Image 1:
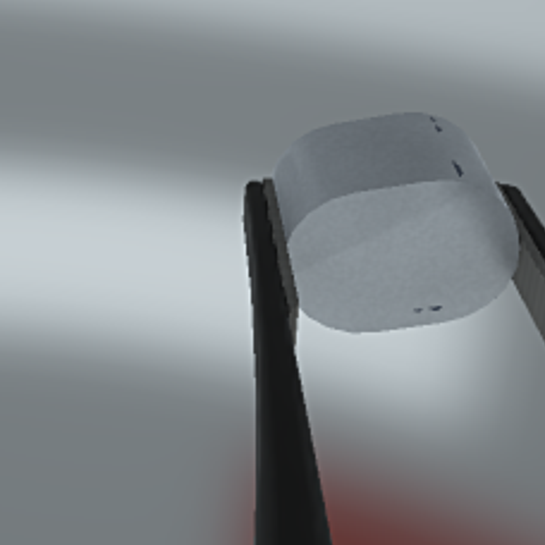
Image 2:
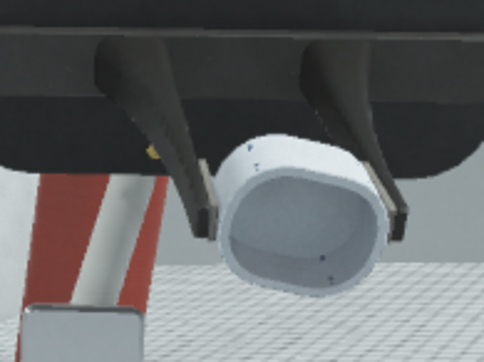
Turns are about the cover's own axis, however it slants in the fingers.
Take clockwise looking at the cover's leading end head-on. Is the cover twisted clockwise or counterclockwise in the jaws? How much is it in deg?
clockwise, 12 degrees
